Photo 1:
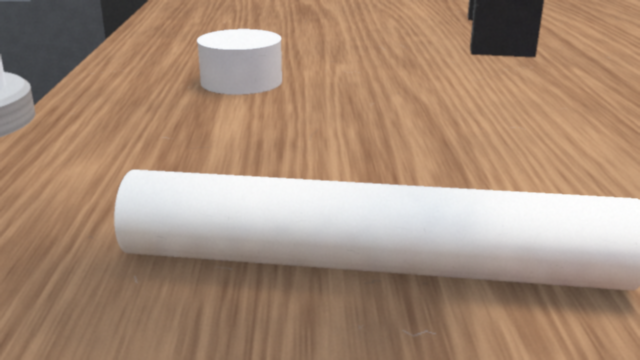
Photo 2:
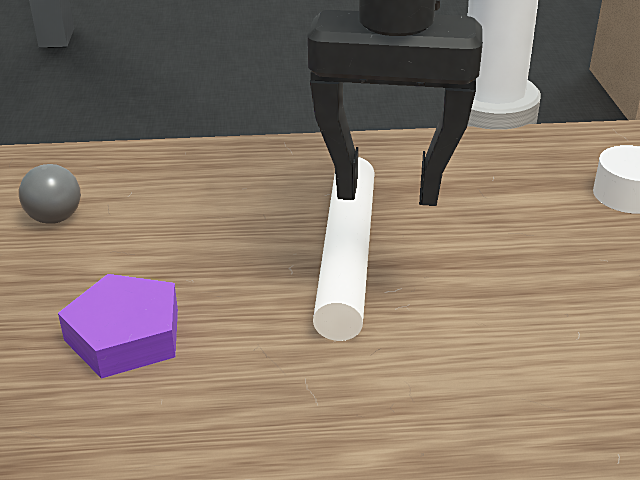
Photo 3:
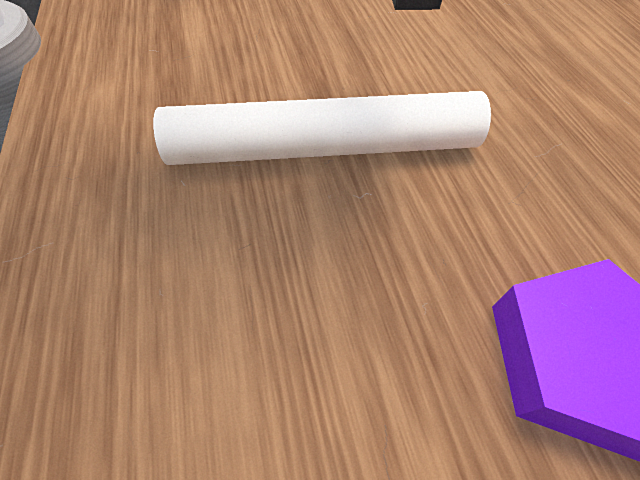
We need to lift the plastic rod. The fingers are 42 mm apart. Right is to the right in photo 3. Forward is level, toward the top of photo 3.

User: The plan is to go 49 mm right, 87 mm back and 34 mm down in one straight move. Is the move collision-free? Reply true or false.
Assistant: true
